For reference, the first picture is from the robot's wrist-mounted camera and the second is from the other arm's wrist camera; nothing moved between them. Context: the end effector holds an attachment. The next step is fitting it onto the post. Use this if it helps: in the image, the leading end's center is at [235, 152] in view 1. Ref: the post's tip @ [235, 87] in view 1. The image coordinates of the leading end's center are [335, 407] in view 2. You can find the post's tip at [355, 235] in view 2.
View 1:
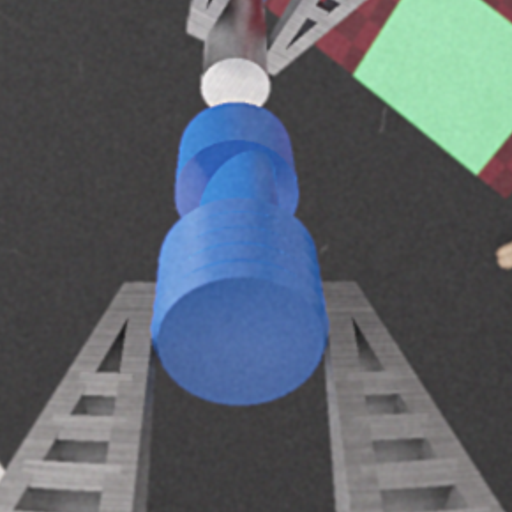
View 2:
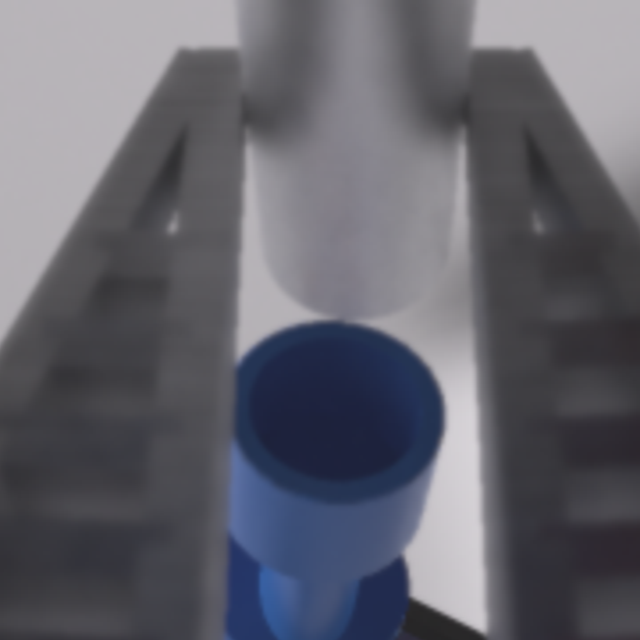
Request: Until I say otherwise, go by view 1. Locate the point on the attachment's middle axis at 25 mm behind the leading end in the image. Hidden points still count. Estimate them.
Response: [237, 219]

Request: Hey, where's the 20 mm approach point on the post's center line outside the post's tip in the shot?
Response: [235, 141]

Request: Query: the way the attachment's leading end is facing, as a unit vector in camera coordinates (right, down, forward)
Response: [-0.02, -0.40, 0.91]

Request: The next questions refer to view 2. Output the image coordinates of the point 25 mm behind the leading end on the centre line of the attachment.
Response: [316, 527]

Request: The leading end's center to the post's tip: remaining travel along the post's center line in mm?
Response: 28.9 mm

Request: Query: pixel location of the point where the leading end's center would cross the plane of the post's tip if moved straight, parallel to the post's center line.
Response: [331, 273]

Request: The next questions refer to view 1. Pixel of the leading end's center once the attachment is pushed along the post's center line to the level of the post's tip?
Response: [235, 72]

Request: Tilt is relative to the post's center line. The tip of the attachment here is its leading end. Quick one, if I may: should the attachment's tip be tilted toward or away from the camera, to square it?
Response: Toward

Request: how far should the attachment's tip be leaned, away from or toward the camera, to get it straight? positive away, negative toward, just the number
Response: -12°

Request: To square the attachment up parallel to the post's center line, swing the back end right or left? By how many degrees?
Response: 1 deg left

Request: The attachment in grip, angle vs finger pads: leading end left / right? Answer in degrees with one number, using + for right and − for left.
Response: -1

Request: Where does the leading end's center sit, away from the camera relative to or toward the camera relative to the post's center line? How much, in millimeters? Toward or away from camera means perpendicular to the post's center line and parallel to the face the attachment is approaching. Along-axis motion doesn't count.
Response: 3.9 mm toward

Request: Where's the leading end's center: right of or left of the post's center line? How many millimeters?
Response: 0.1 mm right
